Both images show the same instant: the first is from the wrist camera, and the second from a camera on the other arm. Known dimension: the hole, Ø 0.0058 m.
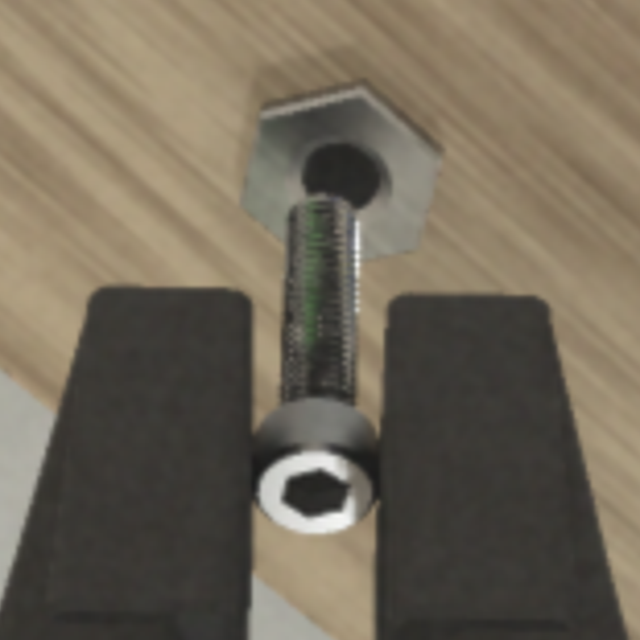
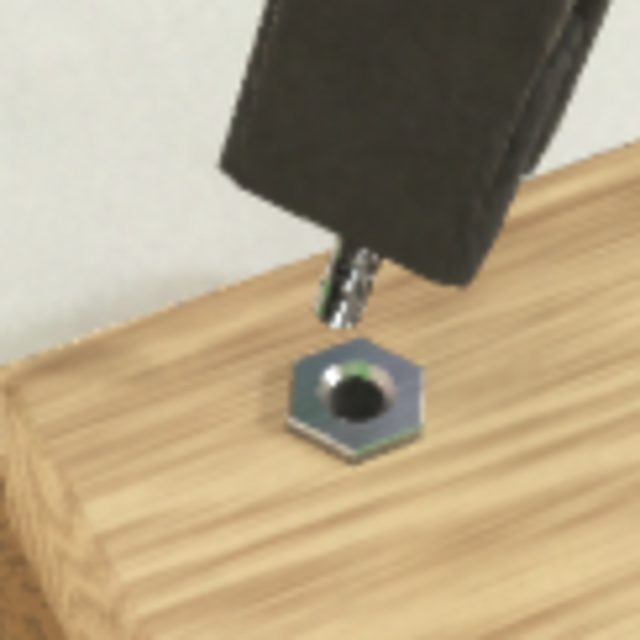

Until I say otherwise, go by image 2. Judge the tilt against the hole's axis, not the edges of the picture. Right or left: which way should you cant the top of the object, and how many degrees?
Left, 13 degrees
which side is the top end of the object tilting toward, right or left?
right
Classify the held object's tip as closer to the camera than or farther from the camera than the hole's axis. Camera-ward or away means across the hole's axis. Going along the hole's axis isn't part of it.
farther
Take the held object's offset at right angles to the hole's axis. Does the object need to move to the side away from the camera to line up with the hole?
No
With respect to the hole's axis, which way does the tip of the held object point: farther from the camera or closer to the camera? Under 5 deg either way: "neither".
neither
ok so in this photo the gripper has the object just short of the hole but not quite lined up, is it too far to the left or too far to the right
too far to the left
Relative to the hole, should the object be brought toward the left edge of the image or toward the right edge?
It should be brought toward the right edge.
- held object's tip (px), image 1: (322, 220)
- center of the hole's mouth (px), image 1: (338, 184)
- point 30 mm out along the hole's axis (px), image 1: (278, 397)
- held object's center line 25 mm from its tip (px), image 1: (315, 476)
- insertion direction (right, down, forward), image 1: [0.10, -0.43, 0.90]
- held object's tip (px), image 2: (336, 311)
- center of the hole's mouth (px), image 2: (356, 391)
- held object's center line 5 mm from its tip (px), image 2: (349, 276)
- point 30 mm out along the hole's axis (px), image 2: (366, 179)
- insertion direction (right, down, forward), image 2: [-0.02, 0.69, 0.73]
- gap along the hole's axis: 10.7 mm
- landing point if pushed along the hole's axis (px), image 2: (334, 383)
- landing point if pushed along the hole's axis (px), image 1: (341, 153)
